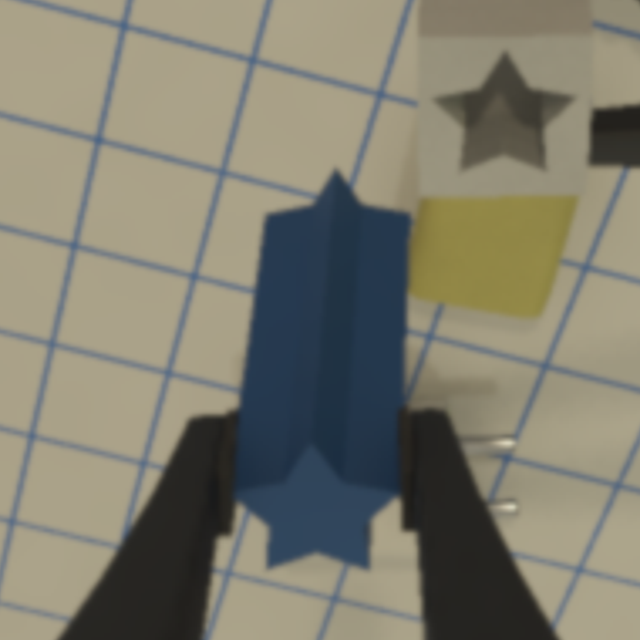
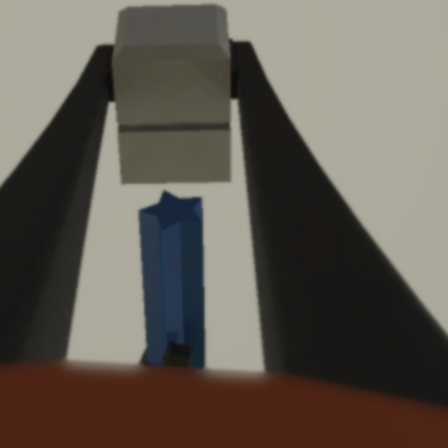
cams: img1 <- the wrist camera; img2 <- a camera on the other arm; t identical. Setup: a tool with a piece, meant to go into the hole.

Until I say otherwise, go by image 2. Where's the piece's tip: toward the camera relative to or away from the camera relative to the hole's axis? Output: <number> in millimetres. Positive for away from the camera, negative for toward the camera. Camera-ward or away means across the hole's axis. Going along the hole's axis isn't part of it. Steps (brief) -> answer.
Image 2: leading end at (173, 209), hole at (176, 153)
Image 1: leading end at (338, 233), hole at (504, 118)
Let g be the gap along the axis, d the offset away from image 2's camera, and s the offset to the right in image 2
s ≈ -0.9 mm
In image 2 it looks 10.6 mm out along the axis: 0.83 g - 0.56 d = 10.6
In image 1 it looks -15.0 mm across the axis (right is positive): -1.0 d - 0.08 s = -15.0
Solving: g = 22.9 mm, d = 15.1 mm
Final answer: 15.1

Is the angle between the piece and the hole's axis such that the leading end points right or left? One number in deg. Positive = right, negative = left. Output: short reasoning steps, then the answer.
Leading end at (173, 209)
30 mm back along its center line: (178, 326)
If it were straight, that would be at (178, 326)
The difference has a component of 0.7 px left
At about 4.88 px/mm, that's 0.7 / 4.88 = 0.1 mm
Its back end leans asin(0.1 / 30) = 0° that way
Final answer: 0
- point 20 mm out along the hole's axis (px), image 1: (507, 227)
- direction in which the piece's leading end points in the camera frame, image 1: [0.06, -0.63, 0.77]
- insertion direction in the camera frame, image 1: [0.06, -0.64, 0.77]
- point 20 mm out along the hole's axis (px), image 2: (180, 247)
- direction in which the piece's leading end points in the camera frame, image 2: [-0.04, -0.87, -0.49]
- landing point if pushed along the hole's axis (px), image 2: (169, 105)
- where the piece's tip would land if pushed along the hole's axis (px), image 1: (349, 107)

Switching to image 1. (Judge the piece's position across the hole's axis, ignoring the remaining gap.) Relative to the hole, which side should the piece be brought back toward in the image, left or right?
Right

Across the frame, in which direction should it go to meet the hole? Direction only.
right
